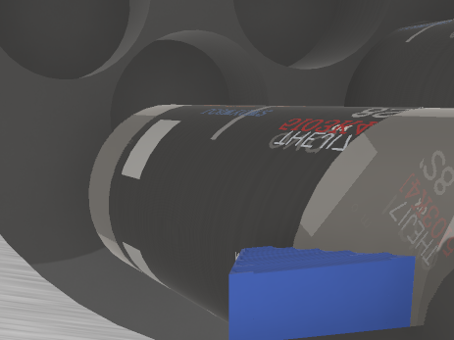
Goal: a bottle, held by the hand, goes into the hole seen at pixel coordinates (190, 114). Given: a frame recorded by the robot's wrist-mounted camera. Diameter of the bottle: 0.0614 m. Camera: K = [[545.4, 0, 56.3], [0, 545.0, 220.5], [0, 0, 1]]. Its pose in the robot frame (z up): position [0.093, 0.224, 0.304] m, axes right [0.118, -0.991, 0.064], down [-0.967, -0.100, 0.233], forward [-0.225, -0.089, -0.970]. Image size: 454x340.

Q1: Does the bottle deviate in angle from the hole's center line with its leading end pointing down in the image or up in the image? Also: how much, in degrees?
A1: 7 degrees down
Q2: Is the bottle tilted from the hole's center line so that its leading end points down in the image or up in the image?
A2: down
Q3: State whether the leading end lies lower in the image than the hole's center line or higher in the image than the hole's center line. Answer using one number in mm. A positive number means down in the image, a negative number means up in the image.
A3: 29.8
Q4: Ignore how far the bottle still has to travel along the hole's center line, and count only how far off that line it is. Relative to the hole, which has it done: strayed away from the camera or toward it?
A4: toward
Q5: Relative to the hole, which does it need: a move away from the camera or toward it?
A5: away
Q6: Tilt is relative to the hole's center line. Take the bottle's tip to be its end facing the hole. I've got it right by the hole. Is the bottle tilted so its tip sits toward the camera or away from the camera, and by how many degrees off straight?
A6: Tip toward the camera, 15°
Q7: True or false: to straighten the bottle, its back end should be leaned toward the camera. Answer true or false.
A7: true
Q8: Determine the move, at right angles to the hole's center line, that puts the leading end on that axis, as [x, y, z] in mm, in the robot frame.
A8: [27.8, -11.5, 0.0]
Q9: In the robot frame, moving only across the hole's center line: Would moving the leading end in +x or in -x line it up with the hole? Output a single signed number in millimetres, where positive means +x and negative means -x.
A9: 27.8
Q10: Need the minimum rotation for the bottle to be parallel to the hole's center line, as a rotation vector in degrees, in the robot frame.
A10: [-16, -3, 0]
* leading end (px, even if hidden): [162, 188]
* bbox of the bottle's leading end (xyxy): [92, 110, 225, 262]
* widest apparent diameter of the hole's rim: 166 px
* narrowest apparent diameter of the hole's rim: 154 px
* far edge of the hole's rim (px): [260, 142]
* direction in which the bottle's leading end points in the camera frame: [-0.35, -0.20, 0.92]
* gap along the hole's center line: 18.4 mm
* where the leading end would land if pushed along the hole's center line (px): [150, 180]
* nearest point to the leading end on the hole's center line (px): [205, 116]
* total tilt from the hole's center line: 17 degrees
